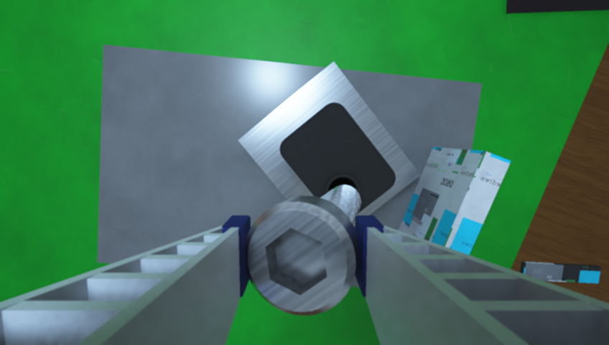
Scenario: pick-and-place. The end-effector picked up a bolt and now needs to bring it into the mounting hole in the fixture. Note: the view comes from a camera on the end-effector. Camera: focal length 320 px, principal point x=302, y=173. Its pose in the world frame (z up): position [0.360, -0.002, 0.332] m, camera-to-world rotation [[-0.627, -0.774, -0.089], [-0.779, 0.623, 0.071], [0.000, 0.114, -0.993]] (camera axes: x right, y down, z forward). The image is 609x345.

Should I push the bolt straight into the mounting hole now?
No. Swing the bolt's rear end 14 degrees right and 3 degrees down in the image, pivoting on its tip. Shift the bolt 0.0043 m right and 0.0019 m down in the image. Then push it straight in.

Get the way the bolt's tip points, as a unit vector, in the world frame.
[-0.19, -0.16, -0.97]

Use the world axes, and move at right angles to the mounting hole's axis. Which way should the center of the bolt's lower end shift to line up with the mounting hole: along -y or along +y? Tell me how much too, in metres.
0.0021 m -y

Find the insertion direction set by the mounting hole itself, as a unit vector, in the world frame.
[0.00, 0.00, -1.00]
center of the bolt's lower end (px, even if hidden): x=344, y=200
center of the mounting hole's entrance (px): x=342, y=191
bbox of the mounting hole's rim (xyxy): [328, 177, 357, 205]
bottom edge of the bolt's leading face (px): x=344, y=215
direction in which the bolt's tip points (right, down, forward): [0.24, -0.06, 0.97]
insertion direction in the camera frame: [0.00, -0.11, 0.99]

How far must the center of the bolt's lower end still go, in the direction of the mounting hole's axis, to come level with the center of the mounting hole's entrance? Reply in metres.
Hard to tell when looking along the axis: probably 0.0380 to 0.0630 m. A look from the side would help.
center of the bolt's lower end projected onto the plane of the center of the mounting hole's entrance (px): x=336, y=188
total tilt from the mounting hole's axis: 14 degrees
